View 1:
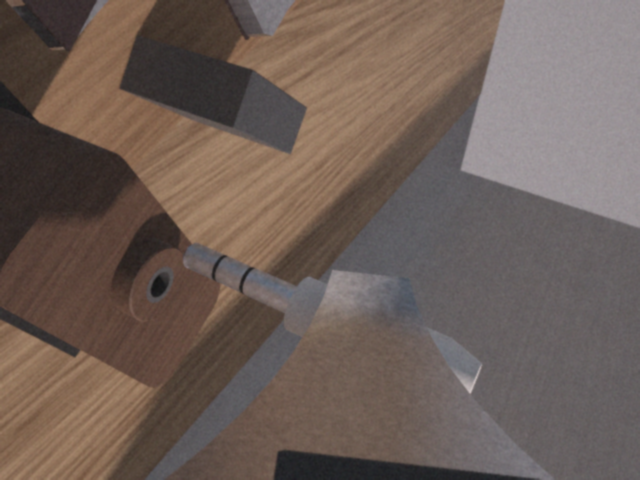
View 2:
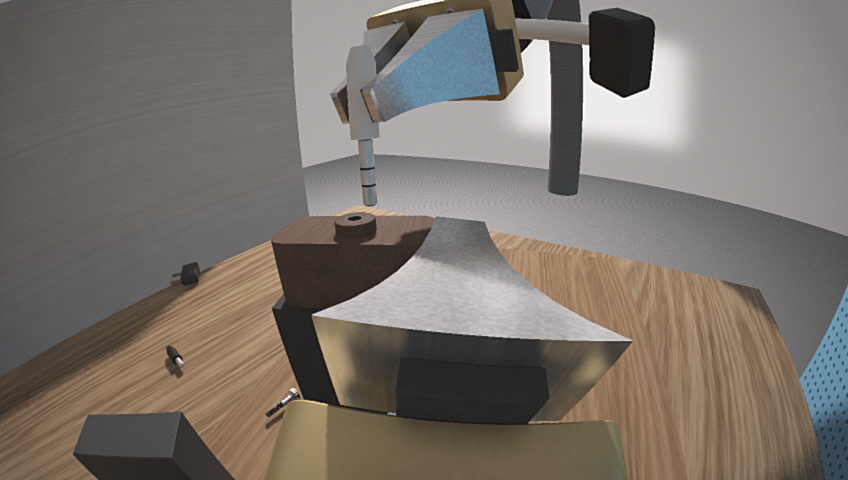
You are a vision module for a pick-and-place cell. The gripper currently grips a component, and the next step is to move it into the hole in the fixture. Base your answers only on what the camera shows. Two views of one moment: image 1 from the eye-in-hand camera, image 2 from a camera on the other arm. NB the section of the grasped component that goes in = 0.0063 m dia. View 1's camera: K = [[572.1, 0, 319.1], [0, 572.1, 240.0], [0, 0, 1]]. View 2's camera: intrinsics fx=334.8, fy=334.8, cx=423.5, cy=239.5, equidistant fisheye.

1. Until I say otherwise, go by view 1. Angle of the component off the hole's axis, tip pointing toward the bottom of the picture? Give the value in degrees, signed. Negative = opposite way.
0
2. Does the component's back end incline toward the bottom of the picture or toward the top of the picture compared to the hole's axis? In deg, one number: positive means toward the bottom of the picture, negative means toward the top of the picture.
0
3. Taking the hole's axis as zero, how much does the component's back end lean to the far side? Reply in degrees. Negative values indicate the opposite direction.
0
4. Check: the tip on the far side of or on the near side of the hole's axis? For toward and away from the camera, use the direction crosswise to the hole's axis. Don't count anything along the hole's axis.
Near side
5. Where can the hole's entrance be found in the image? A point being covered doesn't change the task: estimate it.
[160, 284]
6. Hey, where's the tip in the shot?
[189, 253]
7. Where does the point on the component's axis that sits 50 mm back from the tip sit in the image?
[383, 341]
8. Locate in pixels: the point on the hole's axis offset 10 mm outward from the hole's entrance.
[191, 300]
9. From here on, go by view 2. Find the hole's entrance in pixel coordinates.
[354, 218]
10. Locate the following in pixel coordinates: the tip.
[370, 205]
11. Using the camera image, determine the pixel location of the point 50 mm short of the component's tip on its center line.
[362, 91]
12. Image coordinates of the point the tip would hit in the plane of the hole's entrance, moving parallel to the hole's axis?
[372, 223]
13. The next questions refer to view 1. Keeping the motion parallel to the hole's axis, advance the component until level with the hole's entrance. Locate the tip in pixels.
[159, 240]
